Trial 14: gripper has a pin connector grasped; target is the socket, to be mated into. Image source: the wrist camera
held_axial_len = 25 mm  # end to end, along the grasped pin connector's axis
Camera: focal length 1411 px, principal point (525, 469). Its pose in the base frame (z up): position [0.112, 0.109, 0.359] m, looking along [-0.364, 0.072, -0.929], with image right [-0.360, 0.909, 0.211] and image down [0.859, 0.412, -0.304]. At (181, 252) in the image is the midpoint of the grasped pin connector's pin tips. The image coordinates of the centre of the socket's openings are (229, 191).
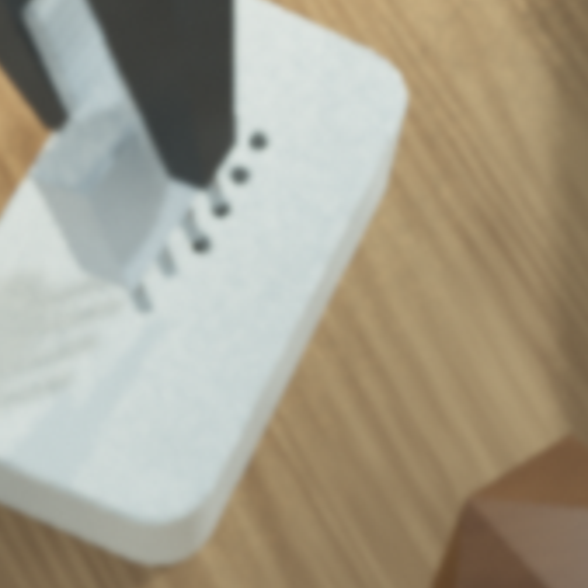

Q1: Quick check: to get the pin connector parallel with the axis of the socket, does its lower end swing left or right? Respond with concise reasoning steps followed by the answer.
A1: Lower end at (181, 252)
20 mm back along its center line: (134, 134)
If it were straight, that would be at (178, 158)
The difference has a component of 44.0 px left
At about 10.86 px/mm, that's 44.0 / 10.86 = 4.1 mm
Its back end leans asin(4.1 / 20) = 12° that way, so its lower end points right
So: Left
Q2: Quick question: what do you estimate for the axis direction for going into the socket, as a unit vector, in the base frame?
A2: [0.00, 0.00, -1.00]
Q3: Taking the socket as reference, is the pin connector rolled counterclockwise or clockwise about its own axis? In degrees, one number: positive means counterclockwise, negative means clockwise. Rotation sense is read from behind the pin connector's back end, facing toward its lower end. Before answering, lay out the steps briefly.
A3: Across its lower end, its midline runs from (140, 313) to (220, 193)
Matched to the socket, that would run from (145, 315) to (216, 191)
So it's rolled about 4° clockwise
So: -4
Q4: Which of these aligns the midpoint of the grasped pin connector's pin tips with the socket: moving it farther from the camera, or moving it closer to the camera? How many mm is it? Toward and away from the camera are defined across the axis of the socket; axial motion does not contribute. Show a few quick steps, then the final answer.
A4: Lower end at (181, 252), socket at (229, 191)
Gap along the axis ≈ 7.7 mm
Pushed straight in, it lands at (182, 282)
Its miss has a component of 92.6 px closer to the camera
Scale that way ≈ 7.85 px/mm
Offset = 92.6 / 7.85 = 11.8 mm
So: 11.8 mm farther
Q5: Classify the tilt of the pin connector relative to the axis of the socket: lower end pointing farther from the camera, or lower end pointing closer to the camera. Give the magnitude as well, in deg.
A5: 8° closer
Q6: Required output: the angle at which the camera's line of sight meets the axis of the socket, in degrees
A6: 29
